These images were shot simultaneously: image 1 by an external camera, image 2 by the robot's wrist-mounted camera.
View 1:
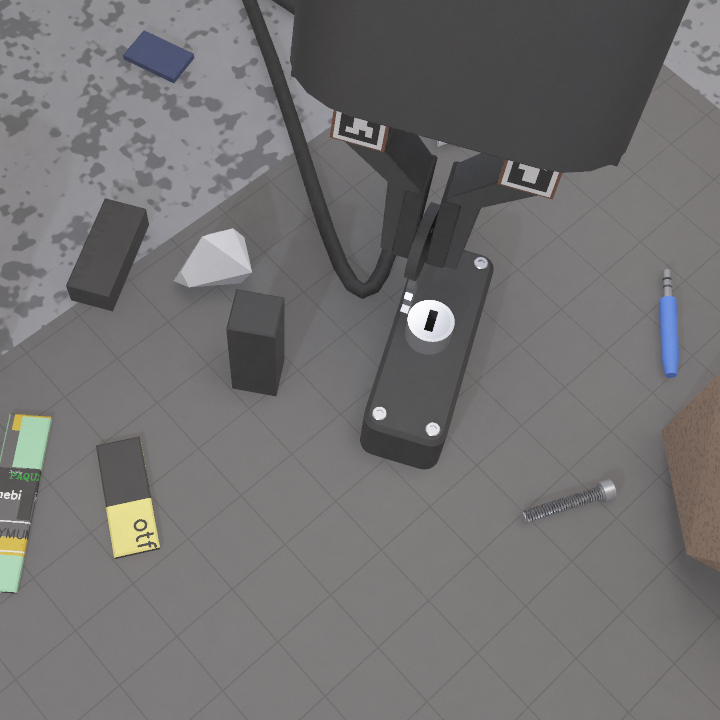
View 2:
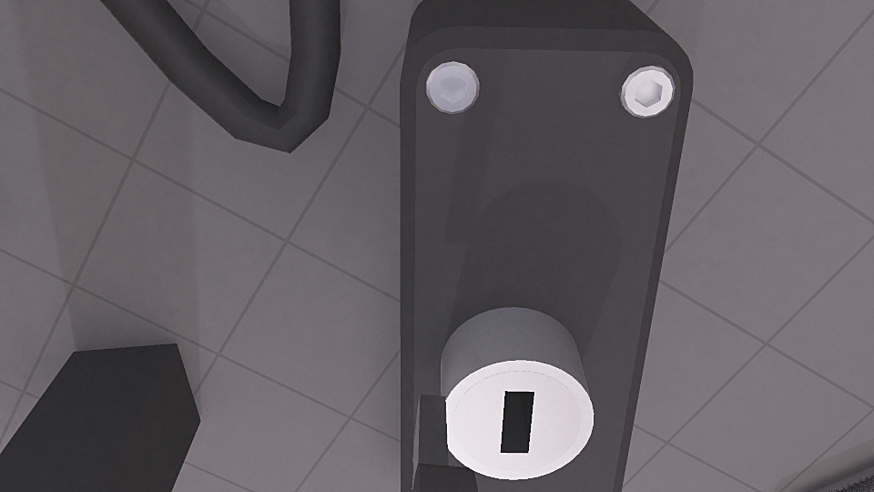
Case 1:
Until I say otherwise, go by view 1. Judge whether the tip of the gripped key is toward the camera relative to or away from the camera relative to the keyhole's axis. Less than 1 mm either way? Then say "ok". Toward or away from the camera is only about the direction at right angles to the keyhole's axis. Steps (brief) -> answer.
View 1: tip at (405, 310), keyhole at (431, 320)
View 2: tip at (428, 417), keyhole at (516, 422)
Let g be the gap along the axis, d the offset away from view 1's camera, and s the offset to the right in view 1
s ≈ -9.7 mm
In view 1 it looks 1.4 mm out along the axis: 0.48 g + 0.88 d + 0.02 s = 1.4
In view 2 it looks -1.6 mm out along the axis: 0.65 g - 0.75 d + 0.07 s = -1.6
Solving: g = 0.4 mm, d = 1.6 mm
Answer: Away
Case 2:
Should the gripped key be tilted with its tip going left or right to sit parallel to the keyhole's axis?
Right
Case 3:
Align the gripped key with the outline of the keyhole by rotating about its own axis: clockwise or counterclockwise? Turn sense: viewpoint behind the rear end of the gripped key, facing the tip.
Counterclockwise
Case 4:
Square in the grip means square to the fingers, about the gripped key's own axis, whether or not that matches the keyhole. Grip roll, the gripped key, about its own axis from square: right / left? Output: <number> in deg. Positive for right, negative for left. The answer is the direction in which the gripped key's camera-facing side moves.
-6
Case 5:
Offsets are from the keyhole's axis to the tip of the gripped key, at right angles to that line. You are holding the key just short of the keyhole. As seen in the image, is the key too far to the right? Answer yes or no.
No
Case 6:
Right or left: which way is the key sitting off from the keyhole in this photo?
left
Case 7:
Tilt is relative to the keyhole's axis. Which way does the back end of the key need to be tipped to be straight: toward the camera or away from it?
The back end needs to be tipped toward the camera.
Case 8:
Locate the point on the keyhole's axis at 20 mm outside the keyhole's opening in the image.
(438, 293)
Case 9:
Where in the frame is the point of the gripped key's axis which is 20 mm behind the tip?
(415, 273)
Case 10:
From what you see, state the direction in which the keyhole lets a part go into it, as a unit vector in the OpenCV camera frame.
[-0.06, 0.44, 0.90]
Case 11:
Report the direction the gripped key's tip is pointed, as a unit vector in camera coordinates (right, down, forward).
[-0.13, 0.61, 0.78]
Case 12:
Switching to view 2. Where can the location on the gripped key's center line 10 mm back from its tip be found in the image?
(428, 466)
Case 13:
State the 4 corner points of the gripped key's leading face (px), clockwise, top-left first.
(417, 406), (442, 408), (439, 428), (415, 426)
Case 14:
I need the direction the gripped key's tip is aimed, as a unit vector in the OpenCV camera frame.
[-0.01, -0.26, 0.96]
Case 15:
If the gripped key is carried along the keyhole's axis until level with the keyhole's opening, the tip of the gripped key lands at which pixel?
(428, 414)
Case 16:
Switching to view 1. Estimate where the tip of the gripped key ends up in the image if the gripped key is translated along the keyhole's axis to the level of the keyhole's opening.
(405, 310)
